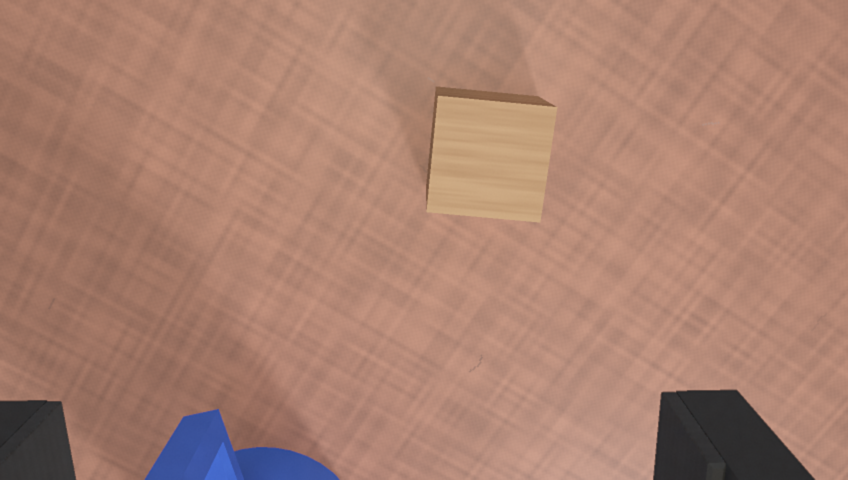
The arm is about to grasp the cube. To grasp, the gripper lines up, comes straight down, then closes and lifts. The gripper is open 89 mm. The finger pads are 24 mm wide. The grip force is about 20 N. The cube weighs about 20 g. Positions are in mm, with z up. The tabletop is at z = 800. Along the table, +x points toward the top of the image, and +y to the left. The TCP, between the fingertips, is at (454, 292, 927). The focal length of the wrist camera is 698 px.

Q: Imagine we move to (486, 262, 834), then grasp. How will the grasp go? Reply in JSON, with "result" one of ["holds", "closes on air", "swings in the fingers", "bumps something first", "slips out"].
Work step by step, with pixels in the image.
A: Open fingertips: (332, 154) and (664, 149)
Their height above the table: 34 mm
Way in: clear.
Between the pads: nothing. They close 2 mm short of it.
Answer: {"result": "closes on air"}

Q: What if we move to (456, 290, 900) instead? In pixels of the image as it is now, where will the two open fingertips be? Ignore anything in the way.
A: (147, 371) and (614, 364)

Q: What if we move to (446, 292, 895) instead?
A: (157, 405) and (598, 398)

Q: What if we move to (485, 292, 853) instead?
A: (202, 172) and (569, 166)
